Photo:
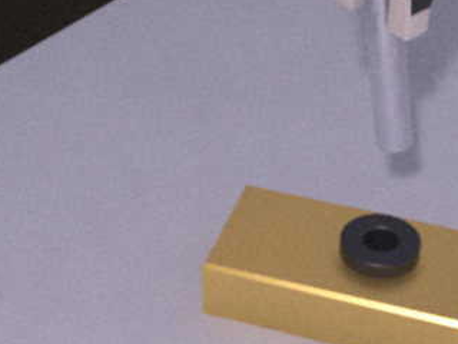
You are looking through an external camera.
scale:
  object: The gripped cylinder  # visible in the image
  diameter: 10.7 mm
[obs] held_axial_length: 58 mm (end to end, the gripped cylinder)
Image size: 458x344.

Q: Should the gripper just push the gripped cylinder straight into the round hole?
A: Not yet. Tilt the gripped cylinder's tail end 9° to the right and 8° nearer to the camera, pivoting on its bottom. Shift the gripped cylinder 0.0013 m to the left and 0.0011 m further from the camera. Then guide it straight in.
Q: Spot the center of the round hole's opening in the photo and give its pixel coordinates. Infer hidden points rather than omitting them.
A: (380, 238)
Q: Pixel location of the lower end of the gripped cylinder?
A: (394, 143)
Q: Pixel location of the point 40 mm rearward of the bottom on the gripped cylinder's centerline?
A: (384, 16)
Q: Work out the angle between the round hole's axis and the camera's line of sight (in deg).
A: 49°
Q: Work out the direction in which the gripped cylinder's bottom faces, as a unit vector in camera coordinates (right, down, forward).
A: [0.14, 0.87, 0.47]
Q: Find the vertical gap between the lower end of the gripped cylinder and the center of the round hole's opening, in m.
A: 0.0377 m
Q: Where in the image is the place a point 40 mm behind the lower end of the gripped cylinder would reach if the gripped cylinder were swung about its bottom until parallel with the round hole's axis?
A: (406, 25)
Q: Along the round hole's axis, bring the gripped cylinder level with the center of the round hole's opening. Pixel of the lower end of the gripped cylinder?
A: (384, 241)
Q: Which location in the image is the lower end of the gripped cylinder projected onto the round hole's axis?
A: (390, 141)
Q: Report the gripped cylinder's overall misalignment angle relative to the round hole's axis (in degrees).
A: 12°
